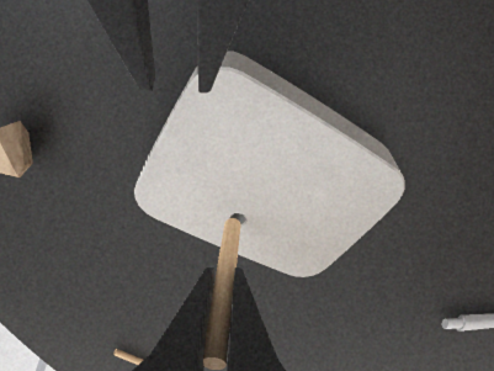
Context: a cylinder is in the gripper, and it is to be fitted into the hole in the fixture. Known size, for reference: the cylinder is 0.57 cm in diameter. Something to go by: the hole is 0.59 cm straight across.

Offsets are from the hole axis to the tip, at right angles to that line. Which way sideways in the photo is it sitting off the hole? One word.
left
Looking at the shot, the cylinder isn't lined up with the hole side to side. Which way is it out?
Left
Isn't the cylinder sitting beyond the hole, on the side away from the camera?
No
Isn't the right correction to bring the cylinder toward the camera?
No
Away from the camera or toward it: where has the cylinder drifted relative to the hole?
Toward it
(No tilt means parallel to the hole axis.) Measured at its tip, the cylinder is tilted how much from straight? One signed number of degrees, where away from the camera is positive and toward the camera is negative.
+8°
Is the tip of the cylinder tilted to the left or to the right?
The tip is tilted to the right.
